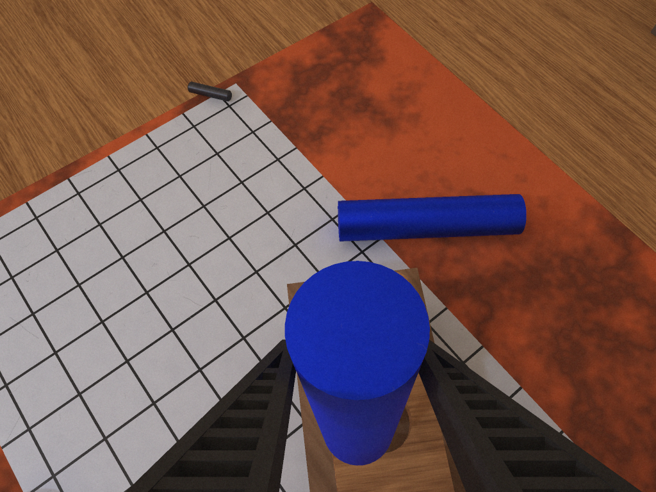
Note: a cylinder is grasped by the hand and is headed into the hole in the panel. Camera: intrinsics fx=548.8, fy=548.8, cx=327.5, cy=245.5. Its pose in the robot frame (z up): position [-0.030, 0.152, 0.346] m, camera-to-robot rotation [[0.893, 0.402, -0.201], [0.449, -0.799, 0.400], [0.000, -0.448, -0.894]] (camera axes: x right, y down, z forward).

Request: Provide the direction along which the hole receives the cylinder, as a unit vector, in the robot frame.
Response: [0.00, 0.00, -1.00]

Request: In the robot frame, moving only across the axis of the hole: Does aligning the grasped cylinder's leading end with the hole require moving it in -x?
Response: No

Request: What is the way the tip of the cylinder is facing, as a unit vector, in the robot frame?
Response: [0.05, 0.02, -1.00]

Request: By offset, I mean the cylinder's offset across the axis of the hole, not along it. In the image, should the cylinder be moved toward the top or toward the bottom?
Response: Top

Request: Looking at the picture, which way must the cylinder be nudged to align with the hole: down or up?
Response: Up

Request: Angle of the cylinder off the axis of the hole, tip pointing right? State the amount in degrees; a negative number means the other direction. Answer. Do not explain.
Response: 3

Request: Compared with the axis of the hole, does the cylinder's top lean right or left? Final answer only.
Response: Left

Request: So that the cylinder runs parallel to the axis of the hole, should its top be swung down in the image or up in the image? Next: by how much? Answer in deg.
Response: 0°

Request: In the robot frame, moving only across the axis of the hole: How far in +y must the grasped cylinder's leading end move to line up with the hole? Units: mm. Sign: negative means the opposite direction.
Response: 11.7
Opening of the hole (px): (379, 419)
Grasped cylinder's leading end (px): (357, 427)
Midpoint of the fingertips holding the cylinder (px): (355, 349)
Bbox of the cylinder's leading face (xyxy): [322, 391, 393, 465]
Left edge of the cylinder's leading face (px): (322, 427)
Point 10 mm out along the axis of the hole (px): (381, 415)
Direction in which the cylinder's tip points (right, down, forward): [0.05, 0.45, 0.89]

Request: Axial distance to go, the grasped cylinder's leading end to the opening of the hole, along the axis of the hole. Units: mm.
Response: Unclear from nearly end-on: roughly 23 to 50 mm. A side view would help.
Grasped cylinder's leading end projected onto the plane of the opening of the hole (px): (354, 436)
